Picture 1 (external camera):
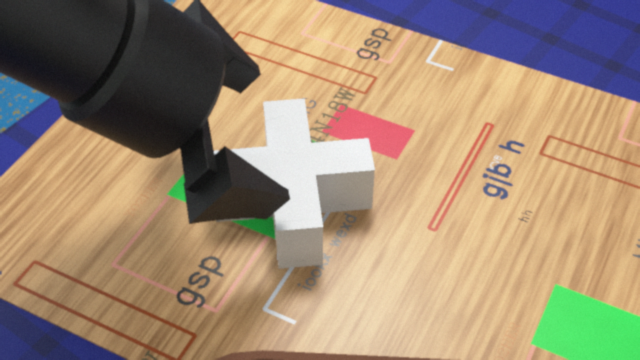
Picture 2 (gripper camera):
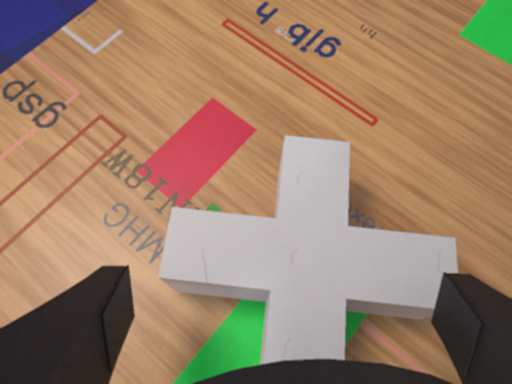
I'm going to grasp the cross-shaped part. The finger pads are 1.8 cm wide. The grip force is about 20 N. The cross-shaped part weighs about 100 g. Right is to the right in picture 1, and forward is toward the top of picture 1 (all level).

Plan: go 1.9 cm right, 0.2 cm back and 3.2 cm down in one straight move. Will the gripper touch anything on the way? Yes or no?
Yes
